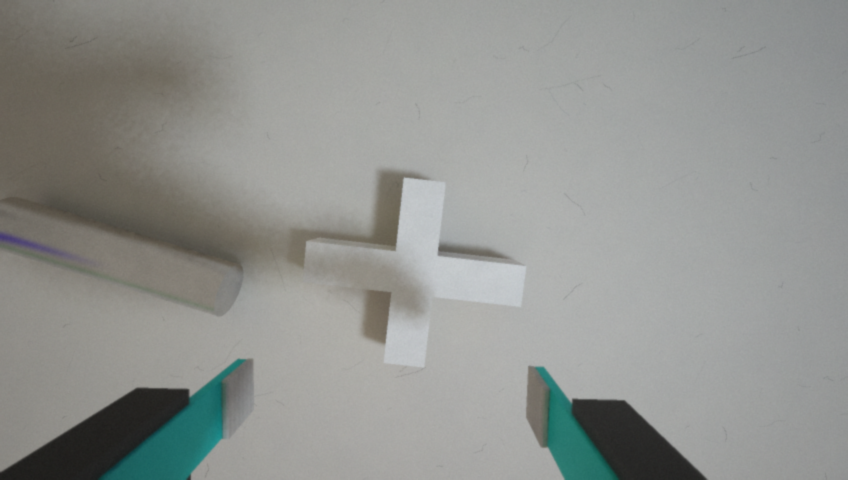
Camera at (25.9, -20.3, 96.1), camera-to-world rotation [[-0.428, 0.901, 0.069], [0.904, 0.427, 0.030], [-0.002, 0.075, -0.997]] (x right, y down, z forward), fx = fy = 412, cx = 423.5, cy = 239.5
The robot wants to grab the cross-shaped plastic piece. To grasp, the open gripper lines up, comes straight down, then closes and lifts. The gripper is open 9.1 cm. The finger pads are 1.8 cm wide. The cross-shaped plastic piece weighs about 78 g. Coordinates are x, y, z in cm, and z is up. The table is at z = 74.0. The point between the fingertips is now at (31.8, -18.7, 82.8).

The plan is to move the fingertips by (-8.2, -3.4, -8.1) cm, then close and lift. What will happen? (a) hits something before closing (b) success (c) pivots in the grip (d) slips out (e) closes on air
e

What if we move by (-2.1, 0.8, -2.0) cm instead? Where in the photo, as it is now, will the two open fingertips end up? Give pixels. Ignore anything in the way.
(316, 321) and (556, 328)

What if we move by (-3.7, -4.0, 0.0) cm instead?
(187, 233) and (467, 240)
